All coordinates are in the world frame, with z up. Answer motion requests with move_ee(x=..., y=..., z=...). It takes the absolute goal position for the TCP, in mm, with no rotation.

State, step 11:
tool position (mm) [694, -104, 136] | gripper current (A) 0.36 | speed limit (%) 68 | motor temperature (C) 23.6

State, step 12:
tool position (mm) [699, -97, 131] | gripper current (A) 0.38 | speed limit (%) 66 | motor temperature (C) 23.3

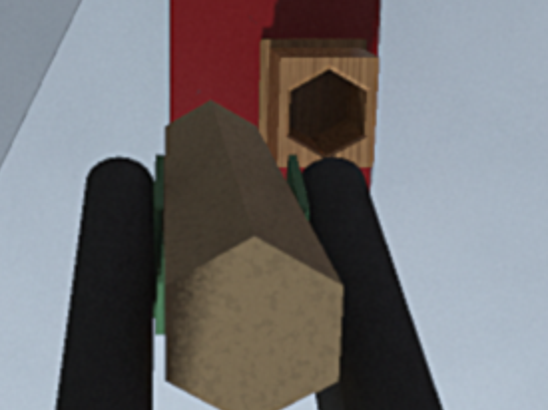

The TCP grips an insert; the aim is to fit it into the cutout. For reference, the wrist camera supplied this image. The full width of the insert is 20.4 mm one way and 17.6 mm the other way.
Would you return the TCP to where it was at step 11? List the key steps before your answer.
Now at [699, -97, 131]
Move by [-5, -7, 5]
x: 699 - 5 = 694
y: -97 - 7 = -104
z: 131 + 5 = 136
So: move_ee(x=694, y=-104, z=136)

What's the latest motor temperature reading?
23.3 C
